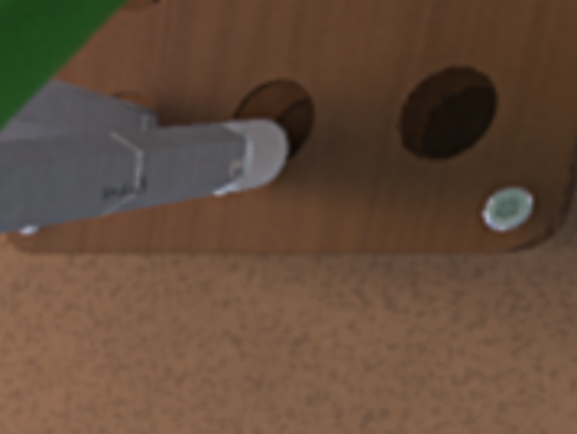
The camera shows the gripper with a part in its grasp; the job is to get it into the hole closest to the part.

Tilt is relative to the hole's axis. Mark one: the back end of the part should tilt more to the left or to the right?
right

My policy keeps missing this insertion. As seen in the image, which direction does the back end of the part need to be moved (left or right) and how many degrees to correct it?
Right, 7.3 degrees

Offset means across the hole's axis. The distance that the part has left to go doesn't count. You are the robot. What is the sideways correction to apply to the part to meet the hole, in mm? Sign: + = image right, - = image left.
+1.1 mm

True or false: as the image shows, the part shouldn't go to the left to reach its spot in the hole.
True

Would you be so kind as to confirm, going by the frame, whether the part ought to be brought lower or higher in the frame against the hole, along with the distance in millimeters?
Higher, 3.7 mm

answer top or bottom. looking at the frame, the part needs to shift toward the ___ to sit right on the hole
top

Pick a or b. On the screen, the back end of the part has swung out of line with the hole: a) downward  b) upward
a

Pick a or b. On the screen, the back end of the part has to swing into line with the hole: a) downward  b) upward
b
